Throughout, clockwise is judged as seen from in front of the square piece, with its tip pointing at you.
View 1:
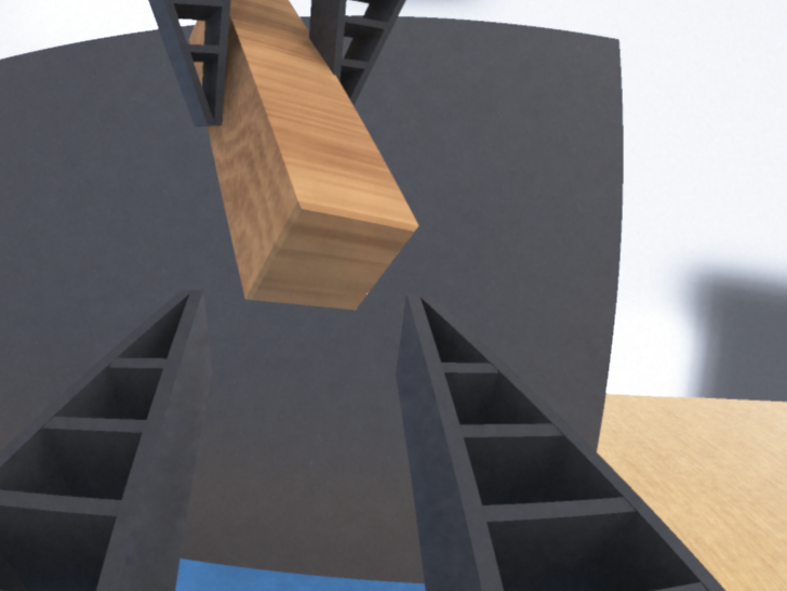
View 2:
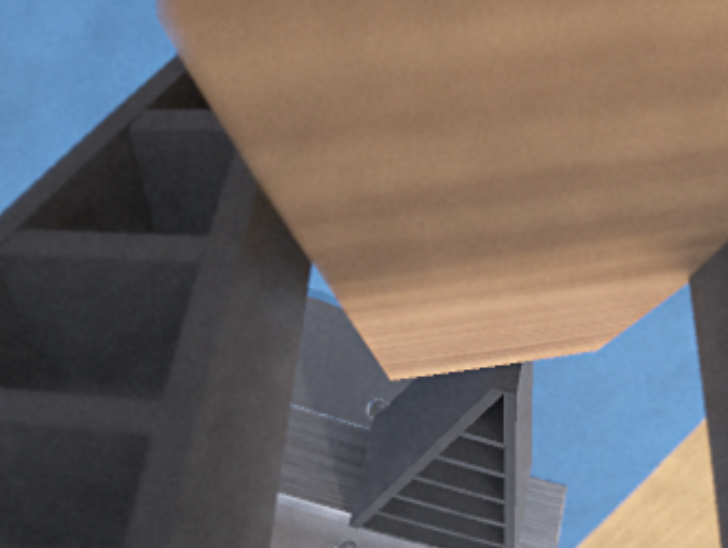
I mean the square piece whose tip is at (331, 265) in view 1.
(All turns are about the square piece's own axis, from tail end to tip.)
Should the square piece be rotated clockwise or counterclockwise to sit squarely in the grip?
counterclockwise
